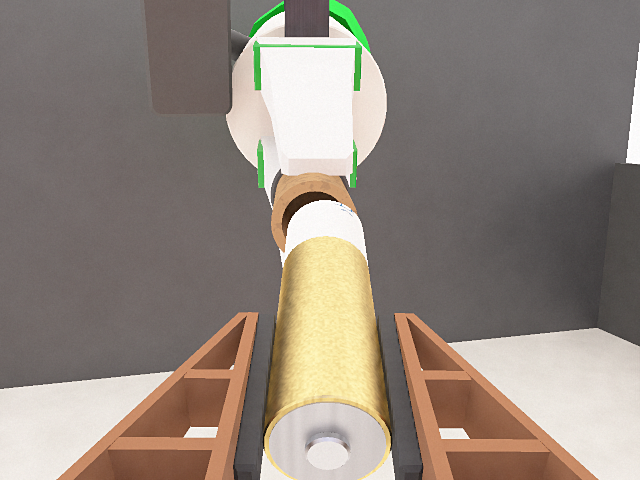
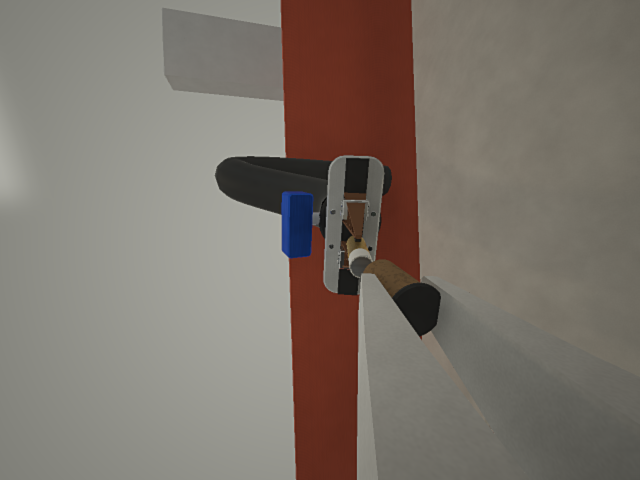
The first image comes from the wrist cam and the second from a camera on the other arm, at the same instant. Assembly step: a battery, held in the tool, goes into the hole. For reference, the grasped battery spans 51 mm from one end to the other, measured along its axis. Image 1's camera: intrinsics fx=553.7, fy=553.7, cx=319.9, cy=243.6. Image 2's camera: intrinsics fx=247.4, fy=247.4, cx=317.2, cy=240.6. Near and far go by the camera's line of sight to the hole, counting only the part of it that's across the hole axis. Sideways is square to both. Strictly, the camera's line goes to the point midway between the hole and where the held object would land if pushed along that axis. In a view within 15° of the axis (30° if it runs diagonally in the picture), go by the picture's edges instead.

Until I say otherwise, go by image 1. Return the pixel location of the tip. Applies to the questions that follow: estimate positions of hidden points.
[325, 234]
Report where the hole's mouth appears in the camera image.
[314, 223]
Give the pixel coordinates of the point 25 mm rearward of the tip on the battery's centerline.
[326, 311]
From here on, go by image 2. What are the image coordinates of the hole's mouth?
[380, 277]
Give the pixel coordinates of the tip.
[361, 267]
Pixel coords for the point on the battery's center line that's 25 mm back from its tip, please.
[358, 253]
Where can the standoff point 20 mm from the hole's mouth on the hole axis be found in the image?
[366, 265]
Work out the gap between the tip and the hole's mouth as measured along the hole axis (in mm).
20.1
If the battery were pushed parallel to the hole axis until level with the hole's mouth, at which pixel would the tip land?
[374, 280]
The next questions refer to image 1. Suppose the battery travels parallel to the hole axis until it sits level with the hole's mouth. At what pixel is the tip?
[320, 210]
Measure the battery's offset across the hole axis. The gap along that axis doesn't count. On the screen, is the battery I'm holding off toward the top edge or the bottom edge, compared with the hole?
top
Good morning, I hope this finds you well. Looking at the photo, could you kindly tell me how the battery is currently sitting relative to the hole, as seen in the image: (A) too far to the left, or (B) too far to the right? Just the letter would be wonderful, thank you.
B
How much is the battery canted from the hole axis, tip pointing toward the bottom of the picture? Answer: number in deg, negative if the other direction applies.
-12.8
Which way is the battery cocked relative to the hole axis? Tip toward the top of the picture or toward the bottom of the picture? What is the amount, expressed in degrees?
12.8° up
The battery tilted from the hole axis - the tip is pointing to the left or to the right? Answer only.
right
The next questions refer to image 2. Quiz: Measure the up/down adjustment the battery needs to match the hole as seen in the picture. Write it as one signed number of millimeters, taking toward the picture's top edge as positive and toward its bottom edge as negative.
+2.9 mm
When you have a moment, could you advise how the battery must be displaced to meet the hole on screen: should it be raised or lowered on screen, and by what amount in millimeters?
Raised, 2.9 mm
